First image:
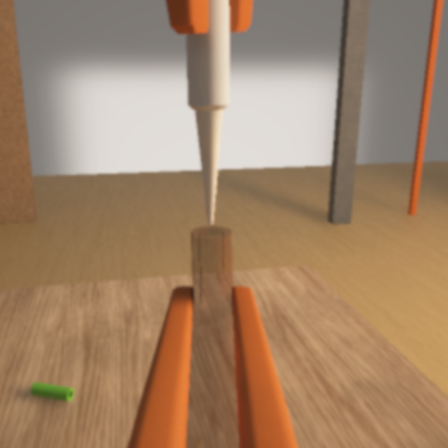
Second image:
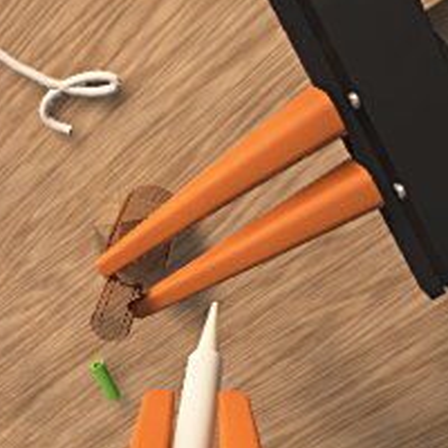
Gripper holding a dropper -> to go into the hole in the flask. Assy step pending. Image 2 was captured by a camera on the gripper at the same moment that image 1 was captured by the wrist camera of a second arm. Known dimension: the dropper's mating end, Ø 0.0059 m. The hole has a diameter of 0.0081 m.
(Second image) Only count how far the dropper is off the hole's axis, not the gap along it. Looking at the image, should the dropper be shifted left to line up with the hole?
Yes

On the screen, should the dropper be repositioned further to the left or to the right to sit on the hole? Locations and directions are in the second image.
It should be repositioned further to the left.

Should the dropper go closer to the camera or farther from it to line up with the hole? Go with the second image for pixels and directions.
Farther
